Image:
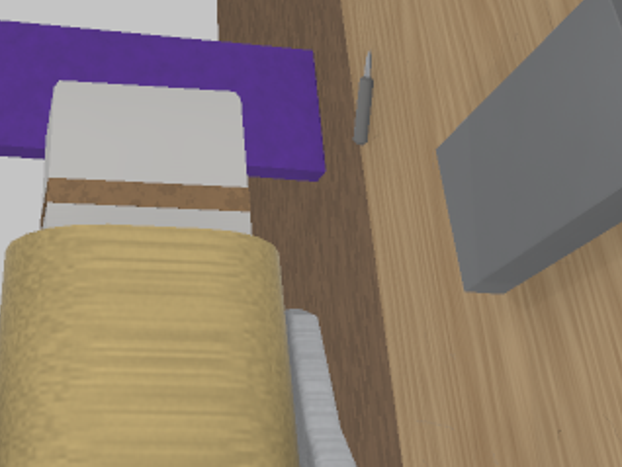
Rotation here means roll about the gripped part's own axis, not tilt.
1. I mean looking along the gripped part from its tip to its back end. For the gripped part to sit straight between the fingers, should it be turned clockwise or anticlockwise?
Clockwise
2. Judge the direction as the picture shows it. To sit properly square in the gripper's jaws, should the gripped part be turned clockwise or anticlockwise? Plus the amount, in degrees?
Anticlockwise, 9 deg
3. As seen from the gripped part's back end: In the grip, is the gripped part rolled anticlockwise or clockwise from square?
Clockwise
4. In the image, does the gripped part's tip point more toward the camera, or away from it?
Away
